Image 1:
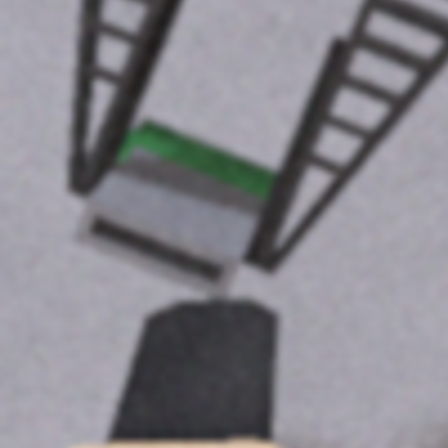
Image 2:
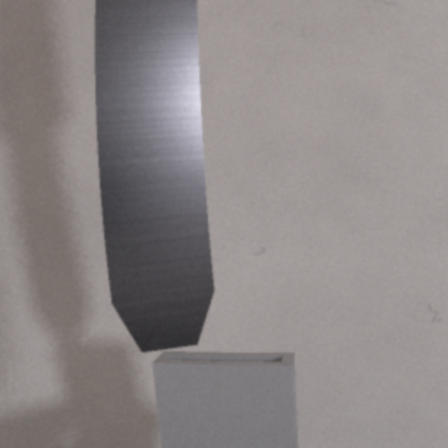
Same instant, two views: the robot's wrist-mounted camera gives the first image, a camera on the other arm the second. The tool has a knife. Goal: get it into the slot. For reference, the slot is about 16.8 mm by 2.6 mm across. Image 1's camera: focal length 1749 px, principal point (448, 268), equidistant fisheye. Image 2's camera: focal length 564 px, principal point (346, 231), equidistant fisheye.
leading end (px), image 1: (216, 301)
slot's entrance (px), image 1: (156, 250)
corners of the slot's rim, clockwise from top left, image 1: (95, 214), (224, 266), (216, 286), (88, 233)
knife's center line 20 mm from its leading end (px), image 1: (206, 351)
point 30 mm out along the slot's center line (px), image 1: (117, 312)
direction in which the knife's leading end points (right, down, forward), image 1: [-0.08, -0.26, 0.96]
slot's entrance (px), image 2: (224, 358)
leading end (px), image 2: (169, 348)
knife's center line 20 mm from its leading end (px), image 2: (155, 215)
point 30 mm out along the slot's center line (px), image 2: (216, 146)
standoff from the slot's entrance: 0.4 mm
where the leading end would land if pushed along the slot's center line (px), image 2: (169, 350)
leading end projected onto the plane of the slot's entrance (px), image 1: (216, 300)
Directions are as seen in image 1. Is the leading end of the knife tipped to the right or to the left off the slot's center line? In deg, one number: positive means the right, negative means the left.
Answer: -3
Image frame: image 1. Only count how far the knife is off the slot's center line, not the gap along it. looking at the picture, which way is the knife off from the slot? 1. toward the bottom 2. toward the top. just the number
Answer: 1
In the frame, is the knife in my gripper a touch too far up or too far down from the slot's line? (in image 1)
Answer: down
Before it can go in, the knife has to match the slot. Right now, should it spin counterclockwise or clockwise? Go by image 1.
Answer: clockwise
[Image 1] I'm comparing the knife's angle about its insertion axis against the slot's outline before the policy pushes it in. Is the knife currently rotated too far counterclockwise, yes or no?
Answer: Yes.
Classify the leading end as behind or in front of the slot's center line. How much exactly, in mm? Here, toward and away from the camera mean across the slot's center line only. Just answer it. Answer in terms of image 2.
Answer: behind, 5.2 mm
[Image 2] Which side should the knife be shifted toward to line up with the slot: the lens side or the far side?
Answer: the lens side
